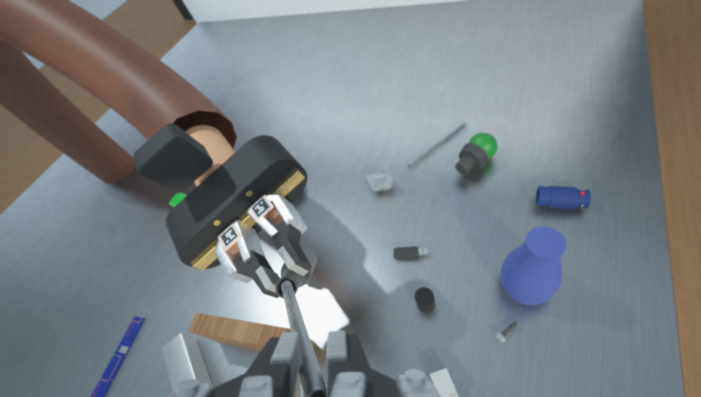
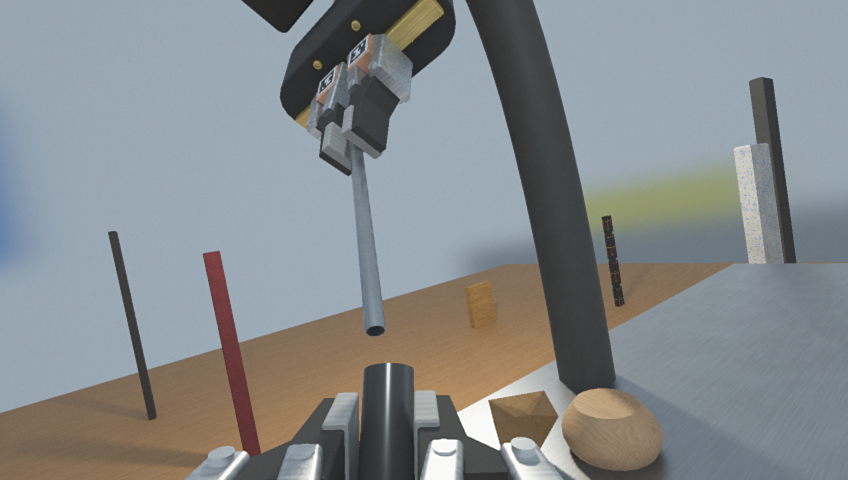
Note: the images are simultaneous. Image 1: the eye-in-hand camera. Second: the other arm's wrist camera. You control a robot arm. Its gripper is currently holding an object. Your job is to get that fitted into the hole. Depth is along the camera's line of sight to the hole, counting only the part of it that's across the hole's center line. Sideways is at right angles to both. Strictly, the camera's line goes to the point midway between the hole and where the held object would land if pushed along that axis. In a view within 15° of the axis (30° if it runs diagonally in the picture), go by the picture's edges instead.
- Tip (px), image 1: (286, 285)
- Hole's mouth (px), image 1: (286, 288)
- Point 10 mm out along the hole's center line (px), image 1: (284, 292)
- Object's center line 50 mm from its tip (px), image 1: (294, 313)
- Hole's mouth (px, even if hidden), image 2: (389, 370)
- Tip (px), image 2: (375, 331)
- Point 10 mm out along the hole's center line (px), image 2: (389, 338)
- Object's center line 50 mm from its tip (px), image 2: (363, 222)
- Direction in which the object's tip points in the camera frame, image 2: [0.18, 0.71, -0.69]
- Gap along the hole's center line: 11.7 mm
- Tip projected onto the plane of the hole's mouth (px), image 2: (373, 368)
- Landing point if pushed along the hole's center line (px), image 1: (289, 281)
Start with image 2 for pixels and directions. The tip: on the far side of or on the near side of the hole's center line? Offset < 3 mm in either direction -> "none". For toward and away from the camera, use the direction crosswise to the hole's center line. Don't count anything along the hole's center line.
none
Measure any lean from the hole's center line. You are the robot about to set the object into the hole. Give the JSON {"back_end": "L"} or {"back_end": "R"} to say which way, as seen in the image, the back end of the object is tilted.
{"back_end": "L"}
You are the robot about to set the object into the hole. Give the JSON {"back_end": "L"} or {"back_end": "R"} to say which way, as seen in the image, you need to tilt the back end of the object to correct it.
{"back_end": "R"}
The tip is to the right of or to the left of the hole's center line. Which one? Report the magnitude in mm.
Left, 4.5 mm
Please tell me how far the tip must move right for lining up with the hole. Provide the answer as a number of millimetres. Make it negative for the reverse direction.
4.5
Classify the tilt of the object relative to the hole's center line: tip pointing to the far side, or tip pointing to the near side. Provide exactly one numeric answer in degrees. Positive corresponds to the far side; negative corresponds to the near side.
-10
